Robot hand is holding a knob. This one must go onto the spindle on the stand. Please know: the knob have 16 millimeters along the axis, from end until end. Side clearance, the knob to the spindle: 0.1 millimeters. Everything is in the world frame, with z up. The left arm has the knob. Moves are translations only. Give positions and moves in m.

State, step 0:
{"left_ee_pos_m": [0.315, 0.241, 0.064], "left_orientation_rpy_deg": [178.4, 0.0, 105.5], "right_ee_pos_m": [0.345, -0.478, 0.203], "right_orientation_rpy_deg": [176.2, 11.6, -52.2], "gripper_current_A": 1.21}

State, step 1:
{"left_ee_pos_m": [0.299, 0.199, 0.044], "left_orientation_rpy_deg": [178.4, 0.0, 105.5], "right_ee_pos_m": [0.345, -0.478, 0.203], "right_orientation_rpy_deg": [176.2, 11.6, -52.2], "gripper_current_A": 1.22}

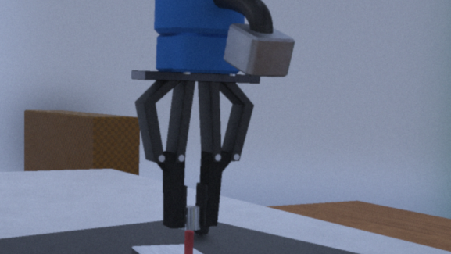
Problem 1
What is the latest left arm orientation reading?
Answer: [178.4, 0.0, 105.5]
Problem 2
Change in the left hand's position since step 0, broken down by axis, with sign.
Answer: [-0.016, -0.042, -0.020]
